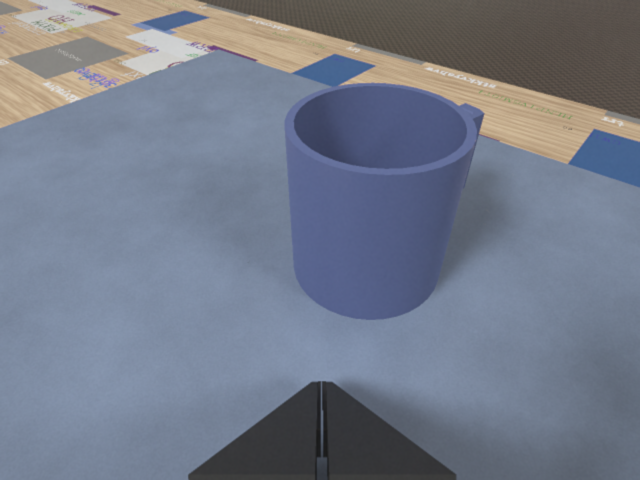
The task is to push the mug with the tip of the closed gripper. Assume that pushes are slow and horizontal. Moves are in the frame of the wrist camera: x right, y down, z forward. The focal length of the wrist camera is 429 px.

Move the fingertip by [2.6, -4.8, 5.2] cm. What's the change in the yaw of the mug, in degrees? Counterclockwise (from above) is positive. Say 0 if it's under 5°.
0
